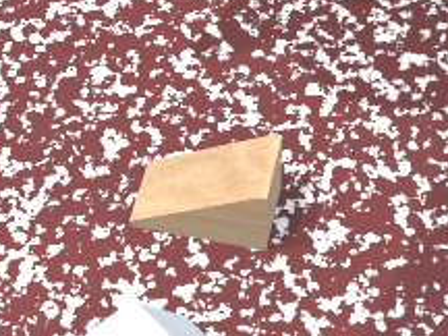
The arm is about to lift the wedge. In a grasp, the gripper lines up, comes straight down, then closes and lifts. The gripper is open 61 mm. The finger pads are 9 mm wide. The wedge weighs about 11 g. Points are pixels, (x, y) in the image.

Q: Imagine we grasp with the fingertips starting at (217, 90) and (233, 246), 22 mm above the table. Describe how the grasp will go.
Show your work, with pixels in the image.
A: Way in: clear.
The fingers overlap it by 4 mm from their tips.
They meet a corner or a slope.
That's too steep for friction to hold.
Answer: It slips out of the fingers as they lift.
